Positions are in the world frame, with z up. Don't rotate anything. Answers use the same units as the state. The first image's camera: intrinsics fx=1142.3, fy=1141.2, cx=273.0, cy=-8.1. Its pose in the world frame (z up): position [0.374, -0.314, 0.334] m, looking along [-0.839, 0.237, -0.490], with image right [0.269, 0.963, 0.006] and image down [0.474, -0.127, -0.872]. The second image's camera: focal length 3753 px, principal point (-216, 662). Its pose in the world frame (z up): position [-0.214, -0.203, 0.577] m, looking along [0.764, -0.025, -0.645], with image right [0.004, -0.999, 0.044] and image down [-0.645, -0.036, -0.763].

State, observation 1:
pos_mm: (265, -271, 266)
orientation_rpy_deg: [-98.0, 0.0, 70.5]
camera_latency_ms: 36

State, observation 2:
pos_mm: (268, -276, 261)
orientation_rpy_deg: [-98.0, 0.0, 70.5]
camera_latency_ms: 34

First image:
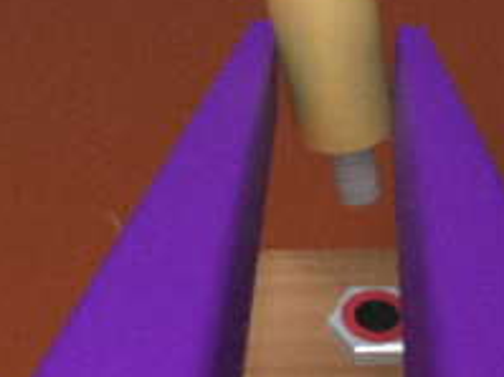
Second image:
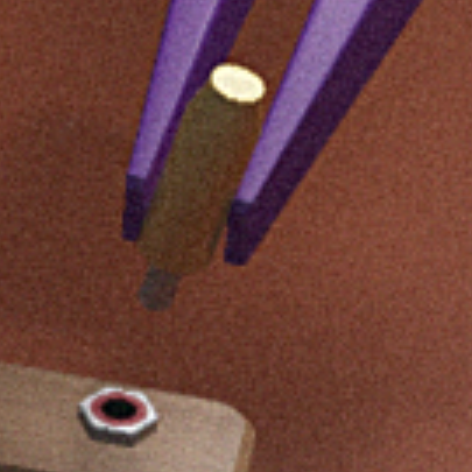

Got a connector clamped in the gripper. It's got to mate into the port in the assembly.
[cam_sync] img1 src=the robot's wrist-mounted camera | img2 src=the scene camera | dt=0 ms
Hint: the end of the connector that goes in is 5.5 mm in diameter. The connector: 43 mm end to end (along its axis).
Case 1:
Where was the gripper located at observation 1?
(265, -271, 266)

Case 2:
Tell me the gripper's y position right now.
-276 mm

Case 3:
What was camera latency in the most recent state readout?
34 ms
